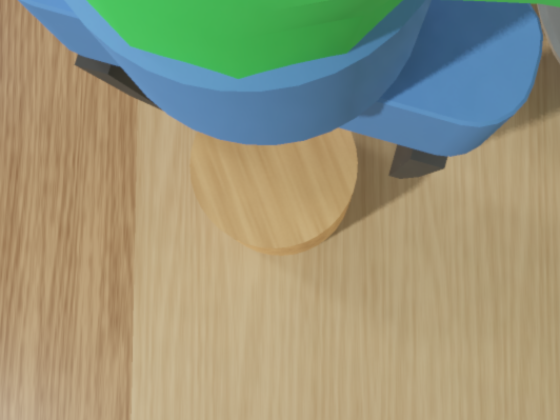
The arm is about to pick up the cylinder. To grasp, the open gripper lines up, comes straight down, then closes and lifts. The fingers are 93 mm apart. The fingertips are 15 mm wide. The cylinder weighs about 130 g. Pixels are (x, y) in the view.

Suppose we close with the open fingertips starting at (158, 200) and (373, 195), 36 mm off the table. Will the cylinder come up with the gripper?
Yes
